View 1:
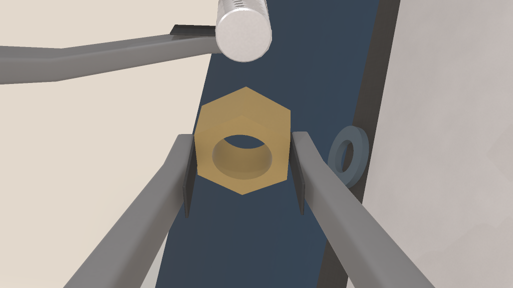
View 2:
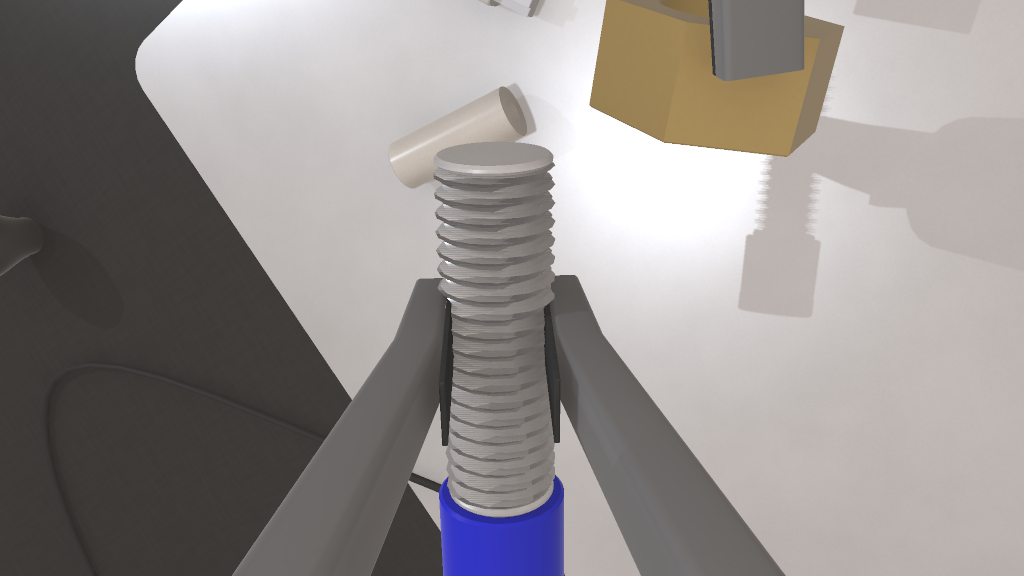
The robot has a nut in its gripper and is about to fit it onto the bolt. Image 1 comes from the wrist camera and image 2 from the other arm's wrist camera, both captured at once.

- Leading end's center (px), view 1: (246, 127)
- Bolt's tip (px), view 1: (243, 36)
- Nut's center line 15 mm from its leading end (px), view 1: (242, 154)
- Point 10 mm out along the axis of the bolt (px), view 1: (244, 47)
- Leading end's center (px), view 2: (702, 120)
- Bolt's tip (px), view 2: (493, 153)
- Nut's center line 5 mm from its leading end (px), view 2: (709, 89)
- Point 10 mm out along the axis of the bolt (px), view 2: (491, 89)
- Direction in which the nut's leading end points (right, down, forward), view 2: [-0.12, 0.89, 0.43]
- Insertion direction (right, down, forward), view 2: [0.02, 0.94, 0.35]
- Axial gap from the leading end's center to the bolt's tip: 4 mm
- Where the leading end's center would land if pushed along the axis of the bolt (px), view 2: (701, 147)
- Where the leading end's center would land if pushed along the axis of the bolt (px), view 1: (245, 121)
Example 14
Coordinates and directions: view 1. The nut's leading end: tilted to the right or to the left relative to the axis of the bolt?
Right
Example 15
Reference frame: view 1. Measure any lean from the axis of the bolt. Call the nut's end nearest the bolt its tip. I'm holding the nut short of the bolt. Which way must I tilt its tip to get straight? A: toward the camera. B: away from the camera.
B
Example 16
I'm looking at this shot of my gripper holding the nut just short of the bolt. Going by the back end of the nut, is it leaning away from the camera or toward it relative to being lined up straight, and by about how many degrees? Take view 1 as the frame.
Away from the camera, 7.7°
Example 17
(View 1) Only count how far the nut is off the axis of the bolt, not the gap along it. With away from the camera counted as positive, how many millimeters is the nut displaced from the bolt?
34 mm
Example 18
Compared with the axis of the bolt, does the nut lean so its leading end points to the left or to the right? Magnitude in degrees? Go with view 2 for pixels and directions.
Left, 8.5 degrees
